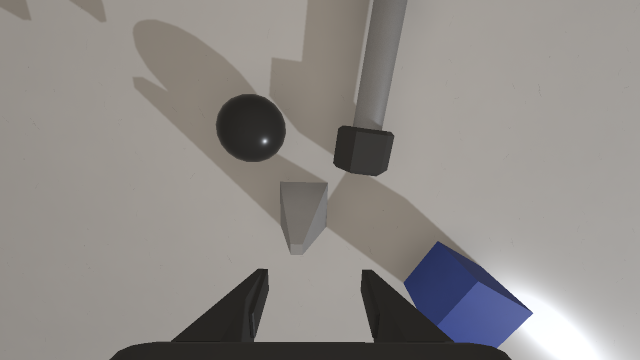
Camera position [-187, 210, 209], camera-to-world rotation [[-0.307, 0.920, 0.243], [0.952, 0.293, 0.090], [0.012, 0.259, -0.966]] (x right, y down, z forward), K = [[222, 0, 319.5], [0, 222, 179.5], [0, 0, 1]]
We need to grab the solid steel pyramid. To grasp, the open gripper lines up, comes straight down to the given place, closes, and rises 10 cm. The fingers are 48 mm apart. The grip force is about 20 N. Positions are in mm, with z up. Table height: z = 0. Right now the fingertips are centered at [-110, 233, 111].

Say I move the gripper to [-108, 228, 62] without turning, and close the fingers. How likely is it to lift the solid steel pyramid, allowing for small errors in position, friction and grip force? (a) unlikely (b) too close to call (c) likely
b
